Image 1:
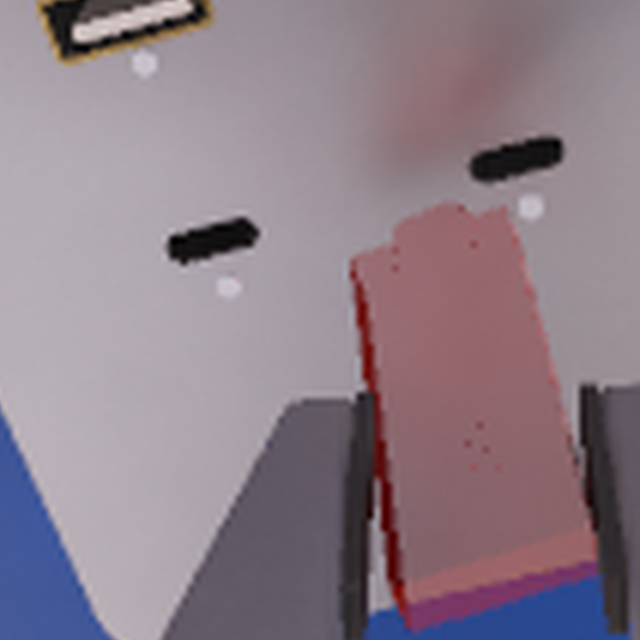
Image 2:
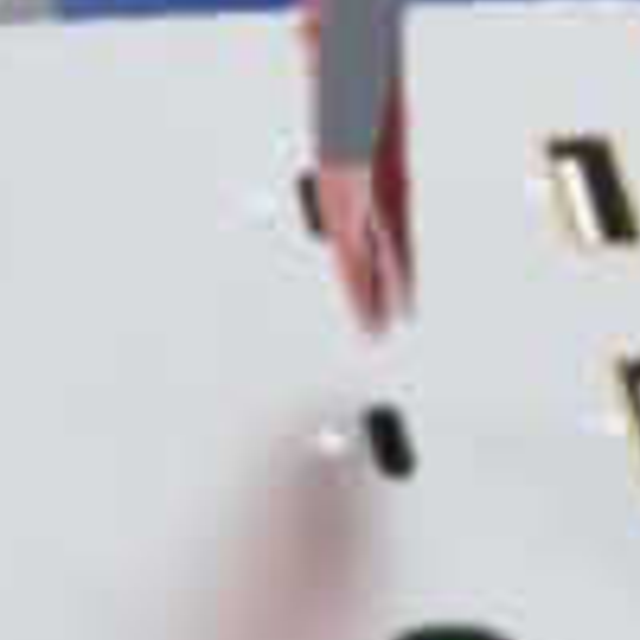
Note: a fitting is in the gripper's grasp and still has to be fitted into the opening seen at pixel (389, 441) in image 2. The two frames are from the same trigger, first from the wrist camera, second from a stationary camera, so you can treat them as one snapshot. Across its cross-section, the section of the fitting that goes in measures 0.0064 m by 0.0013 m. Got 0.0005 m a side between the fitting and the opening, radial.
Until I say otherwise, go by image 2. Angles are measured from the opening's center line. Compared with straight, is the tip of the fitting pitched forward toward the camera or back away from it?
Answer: The tip is pitched back away from the camera.

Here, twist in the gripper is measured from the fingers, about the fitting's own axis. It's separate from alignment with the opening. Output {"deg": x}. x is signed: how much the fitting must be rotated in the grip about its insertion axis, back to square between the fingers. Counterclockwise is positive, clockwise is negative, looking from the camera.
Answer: {"deg": -16}

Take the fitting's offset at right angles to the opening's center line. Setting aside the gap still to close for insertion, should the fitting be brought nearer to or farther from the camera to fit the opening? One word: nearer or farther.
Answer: nearer

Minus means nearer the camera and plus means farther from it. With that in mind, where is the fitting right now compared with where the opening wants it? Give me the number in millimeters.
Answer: +7.2 mm

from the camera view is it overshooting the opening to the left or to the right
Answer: to the left

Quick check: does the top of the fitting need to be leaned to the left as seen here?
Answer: No.

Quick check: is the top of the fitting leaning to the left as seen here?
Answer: Yes.

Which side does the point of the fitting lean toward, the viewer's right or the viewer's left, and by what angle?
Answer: The viewer's right, 8°
